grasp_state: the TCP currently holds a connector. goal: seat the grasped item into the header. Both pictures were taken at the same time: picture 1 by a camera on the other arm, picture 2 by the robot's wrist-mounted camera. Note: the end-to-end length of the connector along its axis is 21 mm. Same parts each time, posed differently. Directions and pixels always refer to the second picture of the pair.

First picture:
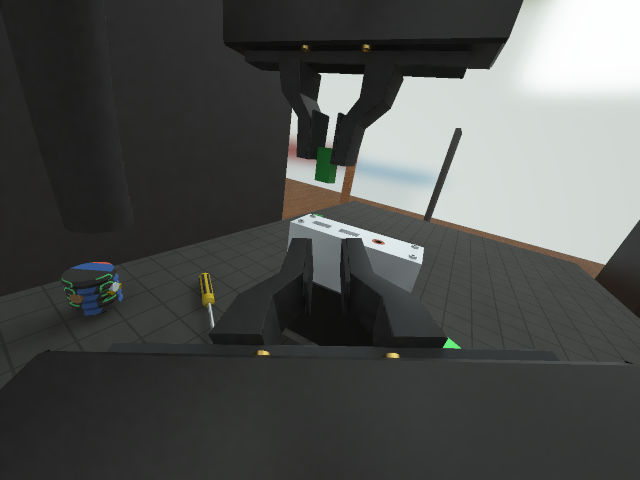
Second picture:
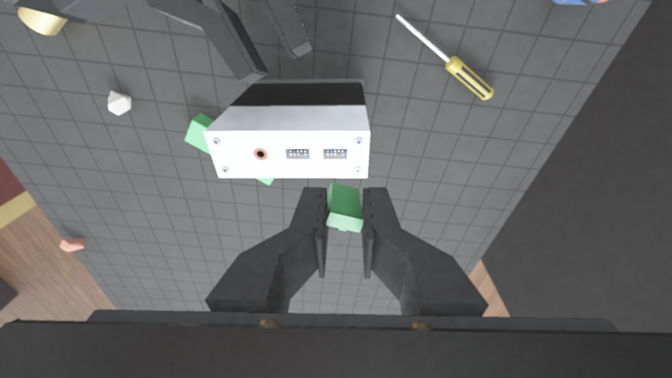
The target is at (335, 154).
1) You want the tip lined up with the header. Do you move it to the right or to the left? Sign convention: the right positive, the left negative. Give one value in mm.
-5

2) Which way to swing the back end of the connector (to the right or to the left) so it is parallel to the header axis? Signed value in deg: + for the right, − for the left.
-3

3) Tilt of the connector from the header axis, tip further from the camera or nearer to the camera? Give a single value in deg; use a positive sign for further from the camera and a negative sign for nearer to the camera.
0

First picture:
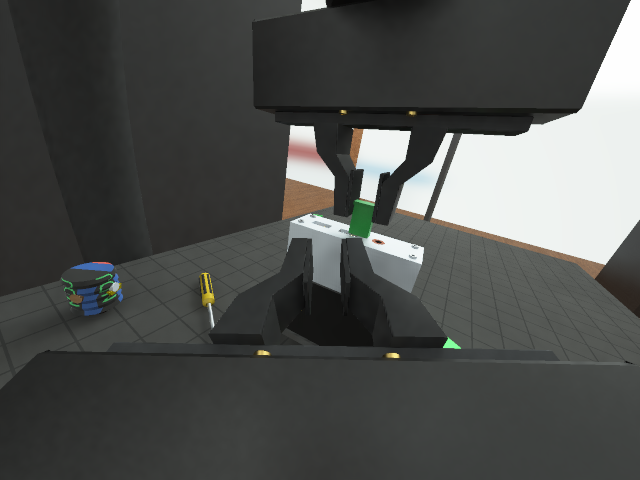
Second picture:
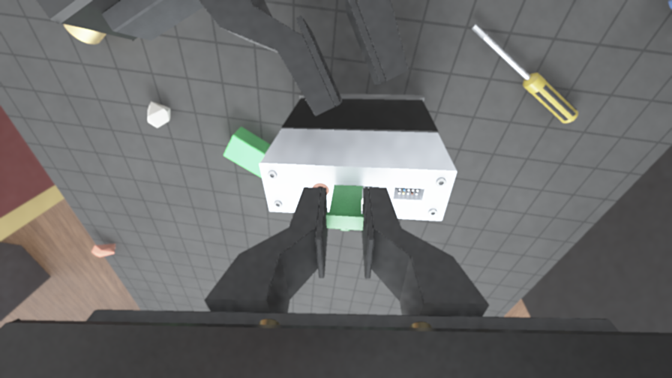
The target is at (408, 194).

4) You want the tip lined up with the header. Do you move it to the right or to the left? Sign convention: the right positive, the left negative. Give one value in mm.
+27

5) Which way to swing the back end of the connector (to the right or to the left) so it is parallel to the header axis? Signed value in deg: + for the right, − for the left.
0

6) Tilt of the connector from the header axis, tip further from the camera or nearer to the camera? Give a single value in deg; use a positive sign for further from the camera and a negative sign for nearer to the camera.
0

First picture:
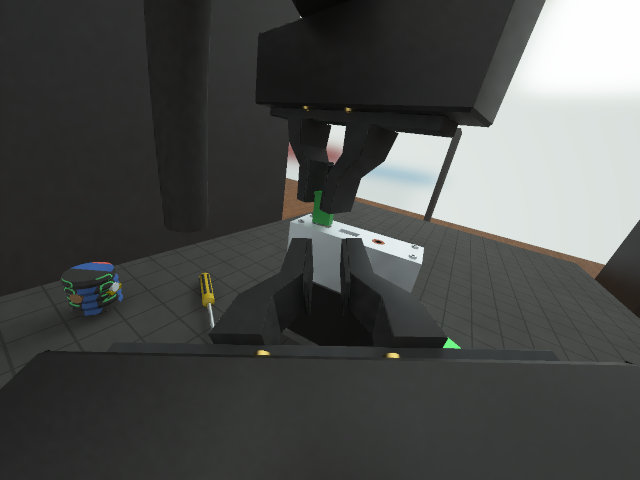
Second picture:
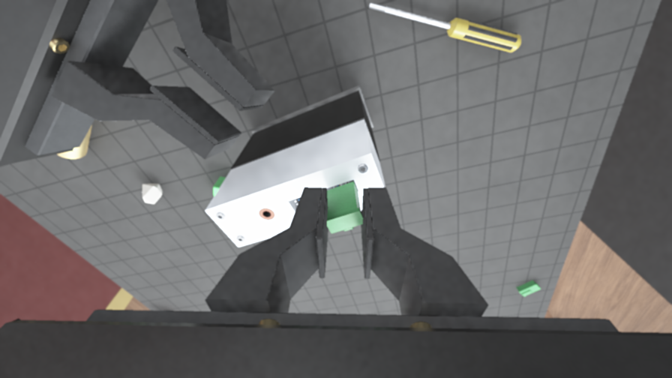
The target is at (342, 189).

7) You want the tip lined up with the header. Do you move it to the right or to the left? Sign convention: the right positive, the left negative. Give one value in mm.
0

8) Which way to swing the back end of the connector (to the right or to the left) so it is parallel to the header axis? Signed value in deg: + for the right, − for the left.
-2

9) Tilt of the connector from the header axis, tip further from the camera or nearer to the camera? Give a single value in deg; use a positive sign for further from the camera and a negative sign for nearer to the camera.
+1
